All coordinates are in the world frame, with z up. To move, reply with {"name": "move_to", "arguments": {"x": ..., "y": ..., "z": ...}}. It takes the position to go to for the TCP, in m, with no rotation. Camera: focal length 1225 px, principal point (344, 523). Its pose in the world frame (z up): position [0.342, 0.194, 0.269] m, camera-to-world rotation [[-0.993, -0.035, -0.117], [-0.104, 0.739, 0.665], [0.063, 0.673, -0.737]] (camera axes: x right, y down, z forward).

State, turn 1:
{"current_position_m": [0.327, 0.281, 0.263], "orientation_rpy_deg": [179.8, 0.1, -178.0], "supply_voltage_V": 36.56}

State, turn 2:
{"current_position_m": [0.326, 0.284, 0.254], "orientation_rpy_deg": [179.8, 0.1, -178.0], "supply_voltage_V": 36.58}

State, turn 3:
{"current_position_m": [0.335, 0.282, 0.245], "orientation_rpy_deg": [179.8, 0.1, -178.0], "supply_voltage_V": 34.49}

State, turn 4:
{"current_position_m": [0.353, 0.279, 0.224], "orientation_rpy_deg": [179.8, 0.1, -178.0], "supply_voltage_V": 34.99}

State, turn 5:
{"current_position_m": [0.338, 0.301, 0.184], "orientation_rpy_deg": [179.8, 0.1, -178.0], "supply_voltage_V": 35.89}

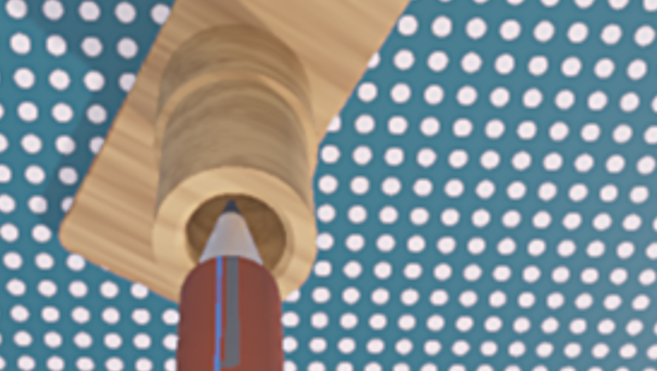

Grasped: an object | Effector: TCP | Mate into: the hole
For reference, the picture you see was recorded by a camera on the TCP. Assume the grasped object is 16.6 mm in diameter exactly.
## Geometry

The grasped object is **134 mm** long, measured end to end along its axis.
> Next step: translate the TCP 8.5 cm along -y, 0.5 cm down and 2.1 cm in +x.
{"name": "move_to", "arguments": {"x": 0.359, "y": 0.216, "z": 0.179}}
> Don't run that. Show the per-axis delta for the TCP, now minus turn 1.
[0.011, 0.020, -0.079]
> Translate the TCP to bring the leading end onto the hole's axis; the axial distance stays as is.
{"name": "move_to", "arguments": {"x": 0.337, "y": 0.316, "z": 0.184}}
